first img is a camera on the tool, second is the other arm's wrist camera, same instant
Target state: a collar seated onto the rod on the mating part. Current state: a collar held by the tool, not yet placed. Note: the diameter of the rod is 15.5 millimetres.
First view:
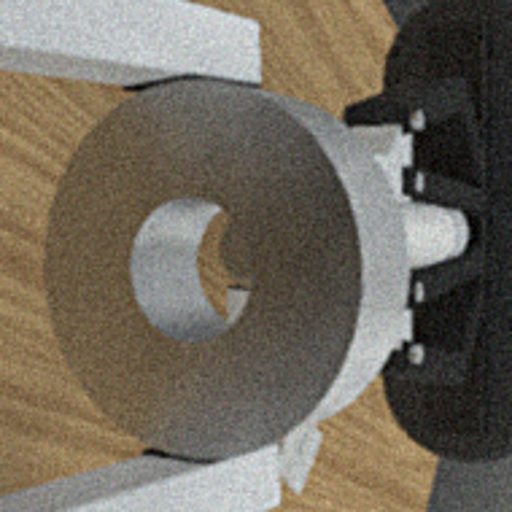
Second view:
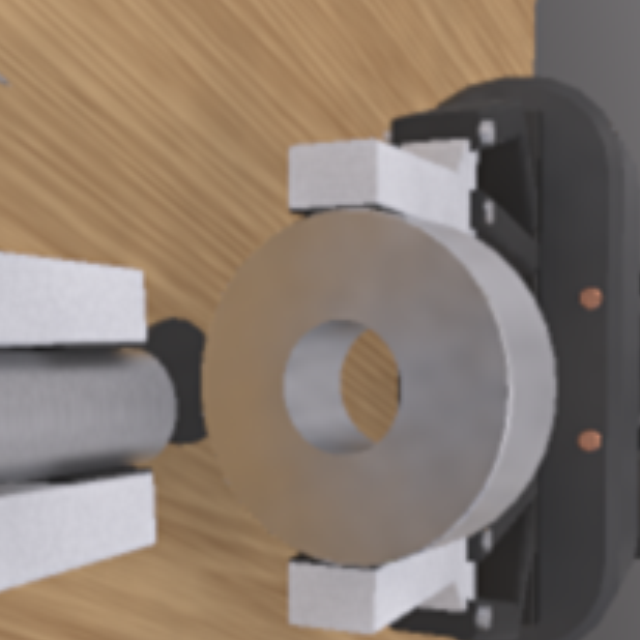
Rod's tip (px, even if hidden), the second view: (139, 405)
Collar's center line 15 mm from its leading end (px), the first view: (194, 269)
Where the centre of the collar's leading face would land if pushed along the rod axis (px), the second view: (235, 396)
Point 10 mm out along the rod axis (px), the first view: (217, 251)
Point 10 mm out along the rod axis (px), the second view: (186, 401)
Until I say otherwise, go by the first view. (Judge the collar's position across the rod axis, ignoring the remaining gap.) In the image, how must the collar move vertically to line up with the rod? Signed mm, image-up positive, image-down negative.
+2.7 mm
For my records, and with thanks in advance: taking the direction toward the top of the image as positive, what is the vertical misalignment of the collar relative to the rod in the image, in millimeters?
-2.7 mm
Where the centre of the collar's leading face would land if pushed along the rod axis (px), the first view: (326, 255)
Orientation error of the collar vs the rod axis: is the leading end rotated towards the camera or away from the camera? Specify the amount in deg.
0°
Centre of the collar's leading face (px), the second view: (340, 387)
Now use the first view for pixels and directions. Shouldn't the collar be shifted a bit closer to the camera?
No
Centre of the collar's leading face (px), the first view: (251, 264)
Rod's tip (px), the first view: (247, 248)
